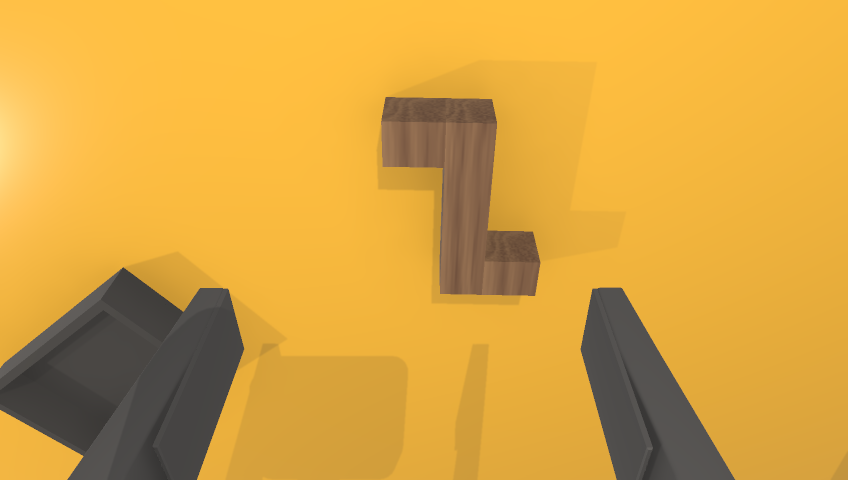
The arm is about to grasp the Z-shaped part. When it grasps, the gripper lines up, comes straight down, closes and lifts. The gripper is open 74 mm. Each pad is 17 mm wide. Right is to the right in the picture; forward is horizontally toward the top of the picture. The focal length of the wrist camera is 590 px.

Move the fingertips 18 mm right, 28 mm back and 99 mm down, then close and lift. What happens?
It's held firmly, and lifts cleanly.

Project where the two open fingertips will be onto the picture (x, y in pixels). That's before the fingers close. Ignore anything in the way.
(370, 195) and (568, 194)

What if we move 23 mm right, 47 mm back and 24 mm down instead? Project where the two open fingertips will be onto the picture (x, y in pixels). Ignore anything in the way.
(365, 383) and (621, 384)

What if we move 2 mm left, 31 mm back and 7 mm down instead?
(258, 391) and (550, 391)
